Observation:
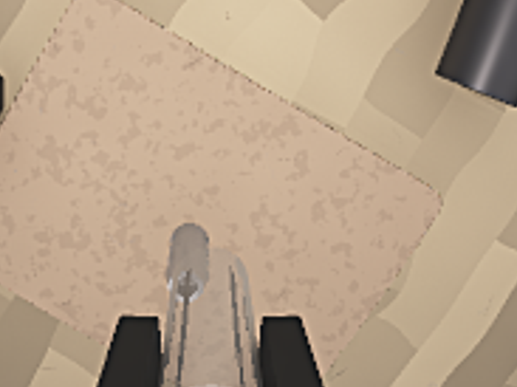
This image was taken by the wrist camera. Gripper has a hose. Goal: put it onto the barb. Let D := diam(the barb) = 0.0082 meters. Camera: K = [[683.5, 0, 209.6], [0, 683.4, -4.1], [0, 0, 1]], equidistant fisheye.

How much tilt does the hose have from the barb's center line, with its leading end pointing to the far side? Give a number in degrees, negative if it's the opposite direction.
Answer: 0

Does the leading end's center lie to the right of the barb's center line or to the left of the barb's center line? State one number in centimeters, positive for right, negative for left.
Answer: 0.4

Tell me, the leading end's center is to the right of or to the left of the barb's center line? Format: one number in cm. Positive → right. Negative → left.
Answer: 0.4

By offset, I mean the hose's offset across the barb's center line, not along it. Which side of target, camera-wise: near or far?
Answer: Near.

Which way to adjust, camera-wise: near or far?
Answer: Far.

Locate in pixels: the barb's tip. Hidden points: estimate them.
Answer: [185, 287]

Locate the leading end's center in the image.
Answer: [210, 280]

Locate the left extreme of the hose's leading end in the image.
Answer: [171, 278]

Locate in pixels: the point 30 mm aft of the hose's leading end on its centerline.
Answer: [210, 367]

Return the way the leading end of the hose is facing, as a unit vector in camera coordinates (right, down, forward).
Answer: [0.00, 0.00, 1.00]

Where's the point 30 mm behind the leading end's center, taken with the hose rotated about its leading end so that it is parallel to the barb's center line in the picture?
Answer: [210, 367]

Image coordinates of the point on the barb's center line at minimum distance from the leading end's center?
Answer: [185, 297]
